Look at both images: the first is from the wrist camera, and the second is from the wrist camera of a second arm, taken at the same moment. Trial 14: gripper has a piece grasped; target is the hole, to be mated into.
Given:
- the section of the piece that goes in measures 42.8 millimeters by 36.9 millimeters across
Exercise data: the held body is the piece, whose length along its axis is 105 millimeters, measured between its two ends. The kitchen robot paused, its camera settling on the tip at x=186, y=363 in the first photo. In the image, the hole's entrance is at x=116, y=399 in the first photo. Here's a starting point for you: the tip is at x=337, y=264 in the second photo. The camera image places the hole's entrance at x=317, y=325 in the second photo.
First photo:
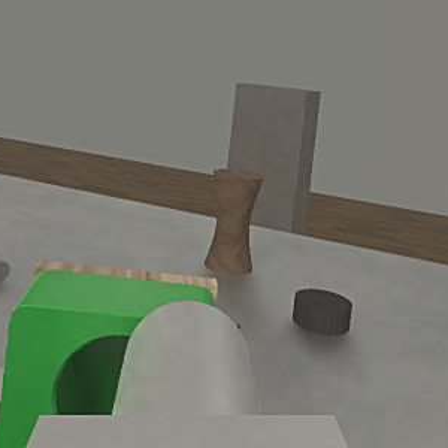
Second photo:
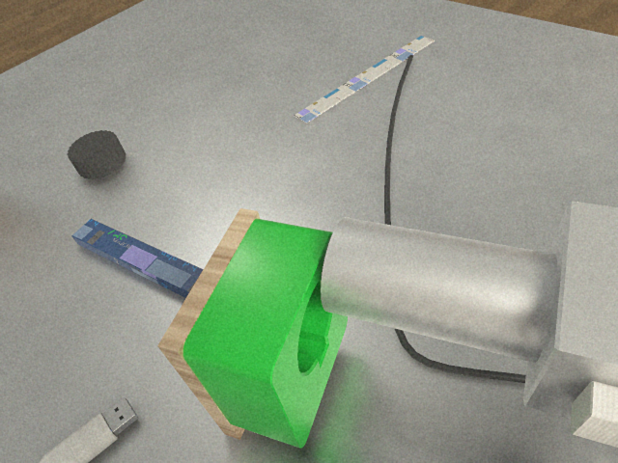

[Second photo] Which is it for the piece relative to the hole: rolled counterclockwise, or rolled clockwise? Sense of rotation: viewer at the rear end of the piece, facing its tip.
Counterclockwise
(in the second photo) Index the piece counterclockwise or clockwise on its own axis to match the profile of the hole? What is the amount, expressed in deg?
Clockwise, 6.4°
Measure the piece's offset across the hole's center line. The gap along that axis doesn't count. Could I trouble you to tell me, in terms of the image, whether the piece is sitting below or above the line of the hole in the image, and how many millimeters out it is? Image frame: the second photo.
Above, 24.4 mm
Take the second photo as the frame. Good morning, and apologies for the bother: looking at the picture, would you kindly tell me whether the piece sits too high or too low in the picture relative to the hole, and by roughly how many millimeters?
Too high, by 24.4 mm
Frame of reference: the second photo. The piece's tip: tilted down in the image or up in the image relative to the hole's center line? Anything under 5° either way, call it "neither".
neither
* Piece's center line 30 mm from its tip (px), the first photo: x=186, y=420
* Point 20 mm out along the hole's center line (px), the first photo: x=109, y=439
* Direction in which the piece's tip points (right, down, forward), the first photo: [0.00, 0.00, 1.00]
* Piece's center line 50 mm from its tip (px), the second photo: x=472, y=292
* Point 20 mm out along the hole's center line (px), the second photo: x=367, y=337
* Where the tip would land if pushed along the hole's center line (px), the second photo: x=329, y=262
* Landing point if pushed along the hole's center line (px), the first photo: x=186, y=357
